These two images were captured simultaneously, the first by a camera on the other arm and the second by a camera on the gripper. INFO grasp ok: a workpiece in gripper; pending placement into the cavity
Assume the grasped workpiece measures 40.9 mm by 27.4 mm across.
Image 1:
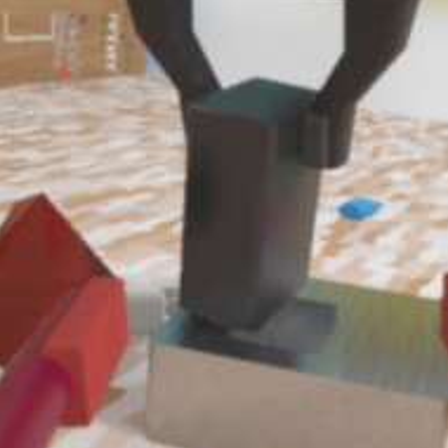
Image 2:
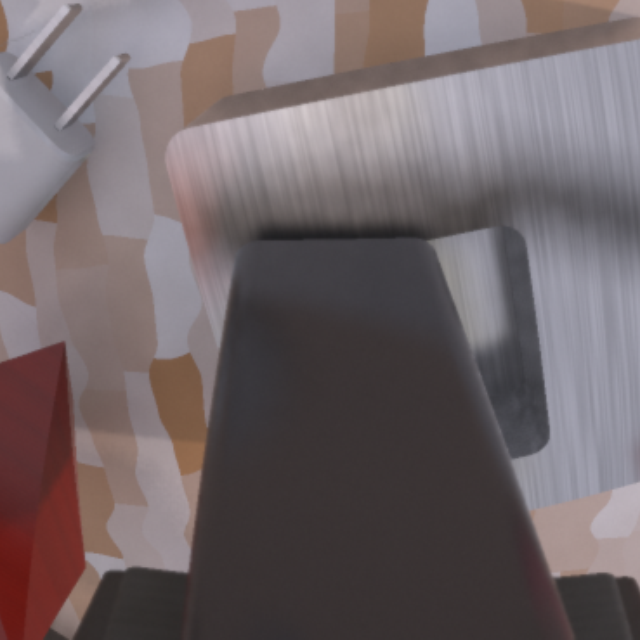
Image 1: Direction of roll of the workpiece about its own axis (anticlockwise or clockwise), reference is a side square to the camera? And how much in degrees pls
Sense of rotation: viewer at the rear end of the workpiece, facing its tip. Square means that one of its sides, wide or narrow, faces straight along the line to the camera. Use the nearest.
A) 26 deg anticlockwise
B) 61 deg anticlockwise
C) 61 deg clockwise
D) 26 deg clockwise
D
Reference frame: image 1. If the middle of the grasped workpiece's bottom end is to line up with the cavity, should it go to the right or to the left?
right
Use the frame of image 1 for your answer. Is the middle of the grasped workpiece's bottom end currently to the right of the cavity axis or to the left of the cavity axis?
left
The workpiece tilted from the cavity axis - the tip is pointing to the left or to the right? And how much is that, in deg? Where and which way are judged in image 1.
0 deg
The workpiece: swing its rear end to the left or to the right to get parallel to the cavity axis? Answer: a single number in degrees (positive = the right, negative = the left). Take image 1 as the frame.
0
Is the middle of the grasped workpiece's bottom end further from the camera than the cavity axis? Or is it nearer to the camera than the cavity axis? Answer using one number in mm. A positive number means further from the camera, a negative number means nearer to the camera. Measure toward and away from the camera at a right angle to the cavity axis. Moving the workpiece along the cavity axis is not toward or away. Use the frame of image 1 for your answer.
10
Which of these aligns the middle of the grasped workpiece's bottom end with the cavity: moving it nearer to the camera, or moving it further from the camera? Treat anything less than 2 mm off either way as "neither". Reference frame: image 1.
nearer
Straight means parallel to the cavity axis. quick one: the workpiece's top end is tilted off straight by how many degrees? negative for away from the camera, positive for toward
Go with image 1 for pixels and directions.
+8°
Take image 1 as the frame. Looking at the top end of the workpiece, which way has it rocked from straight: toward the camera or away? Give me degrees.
Toward the camera, 8°
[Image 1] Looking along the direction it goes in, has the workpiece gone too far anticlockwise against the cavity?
No
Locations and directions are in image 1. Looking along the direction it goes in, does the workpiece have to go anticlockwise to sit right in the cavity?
Yes
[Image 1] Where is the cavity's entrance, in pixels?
(289, 320)
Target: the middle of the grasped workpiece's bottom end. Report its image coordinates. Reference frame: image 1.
(245, 294)
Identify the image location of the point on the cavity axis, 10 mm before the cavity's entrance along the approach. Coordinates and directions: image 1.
(292, 290)
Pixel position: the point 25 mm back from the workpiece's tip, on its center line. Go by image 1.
(251, 223)
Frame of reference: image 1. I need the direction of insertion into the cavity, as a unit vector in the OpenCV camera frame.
[-0.09, 0.94, 0.32]
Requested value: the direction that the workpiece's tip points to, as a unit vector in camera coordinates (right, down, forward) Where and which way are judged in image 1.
[-0.09, 0.89, 0.45]
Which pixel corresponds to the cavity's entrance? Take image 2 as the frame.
(450, 364)
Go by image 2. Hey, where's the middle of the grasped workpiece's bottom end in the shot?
(336, 361)
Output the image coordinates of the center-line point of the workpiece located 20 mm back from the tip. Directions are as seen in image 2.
(344, 454)
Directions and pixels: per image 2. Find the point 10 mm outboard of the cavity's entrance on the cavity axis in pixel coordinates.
(458, 398)
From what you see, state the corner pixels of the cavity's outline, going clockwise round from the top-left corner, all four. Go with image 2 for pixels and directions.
(330, 259), (522, 220), (552, 450), (385, 484)
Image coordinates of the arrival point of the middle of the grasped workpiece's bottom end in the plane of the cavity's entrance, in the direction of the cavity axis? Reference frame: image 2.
(336, 350)
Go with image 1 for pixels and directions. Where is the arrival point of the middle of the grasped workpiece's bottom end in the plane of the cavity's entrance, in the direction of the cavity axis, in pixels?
(244, 304)
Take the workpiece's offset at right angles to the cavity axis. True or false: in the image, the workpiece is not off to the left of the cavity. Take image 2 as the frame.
False
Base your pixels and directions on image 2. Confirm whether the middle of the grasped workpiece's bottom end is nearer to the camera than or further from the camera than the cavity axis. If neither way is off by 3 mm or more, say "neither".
nearer
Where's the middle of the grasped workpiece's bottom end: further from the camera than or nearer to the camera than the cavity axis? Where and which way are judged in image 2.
nearer
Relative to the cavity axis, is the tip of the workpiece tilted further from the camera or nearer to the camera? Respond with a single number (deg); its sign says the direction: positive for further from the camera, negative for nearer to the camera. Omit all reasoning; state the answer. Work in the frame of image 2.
-8
